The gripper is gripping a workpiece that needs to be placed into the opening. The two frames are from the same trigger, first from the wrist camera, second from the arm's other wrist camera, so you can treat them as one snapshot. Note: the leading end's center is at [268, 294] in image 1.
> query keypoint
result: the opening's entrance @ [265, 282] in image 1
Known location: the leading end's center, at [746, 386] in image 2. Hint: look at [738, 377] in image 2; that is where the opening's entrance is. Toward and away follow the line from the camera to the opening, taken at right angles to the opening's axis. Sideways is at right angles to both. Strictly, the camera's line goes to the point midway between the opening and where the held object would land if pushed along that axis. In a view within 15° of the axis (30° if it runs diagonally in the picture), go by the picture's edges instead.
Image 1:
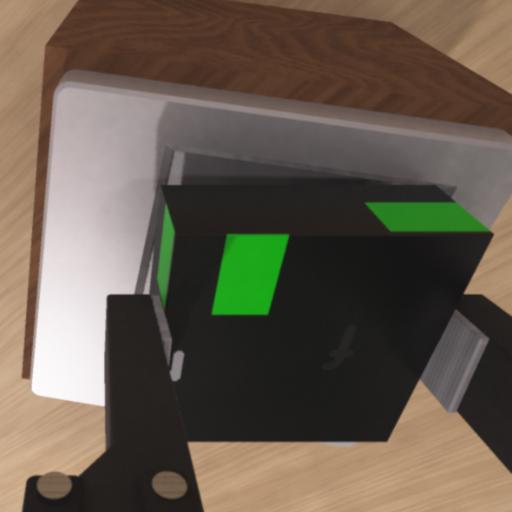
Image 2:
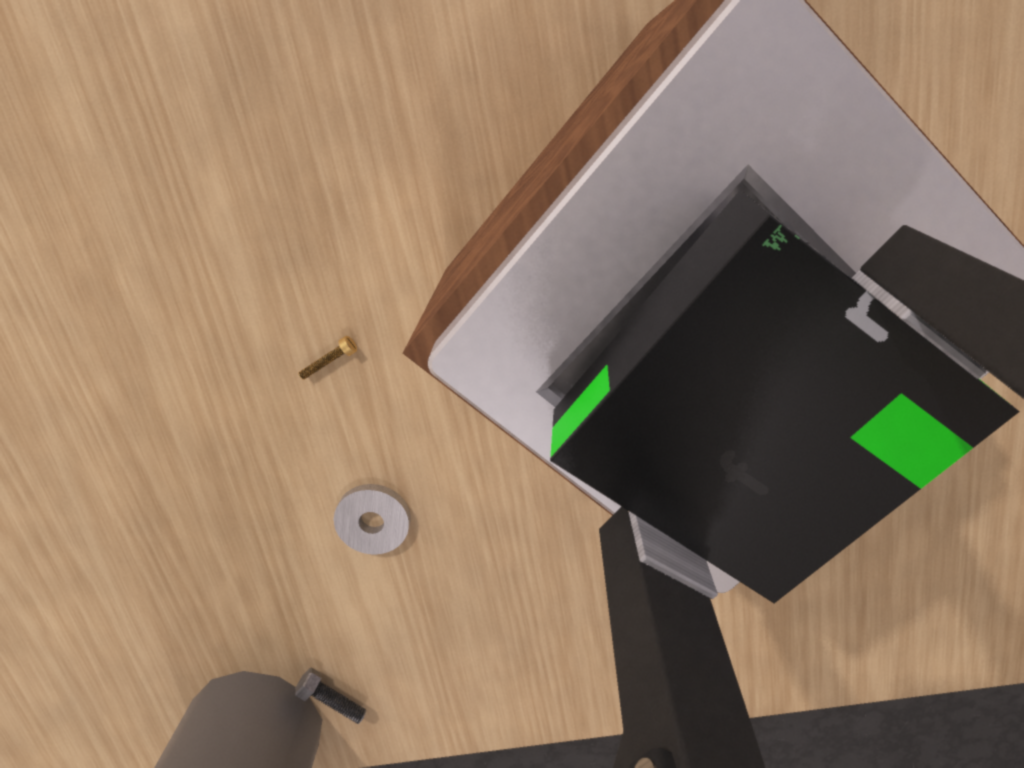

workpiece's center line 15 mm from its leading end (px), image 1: [287, 334]
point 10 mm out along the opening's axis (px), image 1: [271, 305]
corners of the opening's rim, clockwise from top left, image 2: [747, 178], [931, 363], [730, 538], [548, 390]
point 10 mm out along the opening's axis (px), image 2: [753, 393]
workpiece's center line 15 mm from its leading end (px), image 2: [763, 420]
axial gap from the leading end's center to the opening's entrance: 5.4 mm
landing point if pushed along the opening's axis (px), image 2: [738, 377]
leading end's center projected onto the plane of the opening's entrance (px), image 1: [265, 282]

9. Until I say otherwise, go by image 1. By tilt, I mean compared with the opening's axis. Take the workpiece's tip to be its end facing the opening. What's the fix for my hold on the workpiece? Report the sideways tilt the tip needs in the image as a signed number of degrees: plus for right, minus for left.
6.9°

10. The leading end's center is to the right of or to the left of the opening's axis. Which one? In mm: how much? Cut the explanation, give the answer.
0.0 mm

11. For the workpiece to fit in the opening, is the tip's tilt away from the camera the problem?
No

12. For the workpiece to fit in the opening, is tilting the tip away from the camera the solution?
Yes

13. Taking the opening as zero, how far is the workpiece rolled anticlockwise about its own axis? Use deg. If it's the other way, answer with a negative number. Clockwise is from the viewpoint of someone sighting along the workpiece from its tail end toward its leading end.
5.7

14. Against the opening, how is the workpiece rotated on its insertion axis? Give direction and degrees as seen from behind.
Anticlockwise 5.7°

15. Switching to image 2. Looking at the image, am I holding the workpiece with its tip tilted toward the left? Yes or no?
No

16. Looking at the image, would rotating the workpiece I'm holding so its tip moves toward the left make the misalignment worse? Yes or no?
No
